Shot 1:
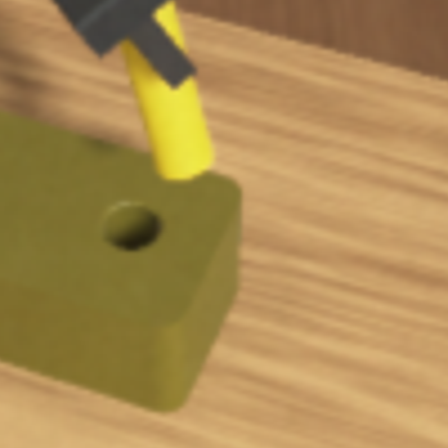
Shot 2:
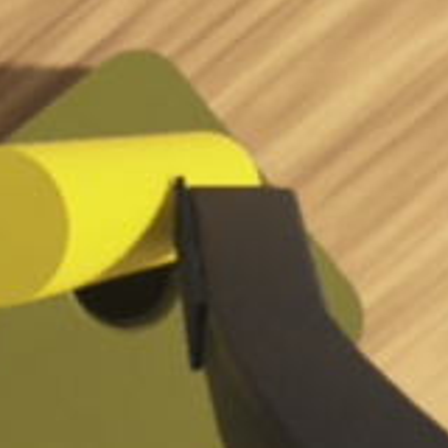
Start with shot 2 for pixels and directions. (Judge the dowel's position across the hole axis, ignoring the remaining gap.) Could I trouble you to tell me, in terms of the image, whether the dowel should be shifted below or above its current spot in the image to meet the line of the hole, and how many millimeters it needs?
Below, 6.9 mm

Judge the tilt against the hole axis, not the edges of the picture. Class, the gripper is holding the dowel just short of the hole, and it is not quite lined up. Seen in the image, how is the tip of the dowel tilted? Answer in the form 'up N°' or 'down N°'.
up 3°

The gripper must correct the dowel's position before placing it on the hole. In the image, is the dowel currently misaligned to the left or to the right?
To the right

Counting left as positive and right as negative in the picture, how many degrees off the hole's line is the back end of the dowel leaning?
21°

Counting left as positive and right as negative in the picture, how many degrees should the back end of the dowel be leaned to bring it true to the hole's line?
-21°
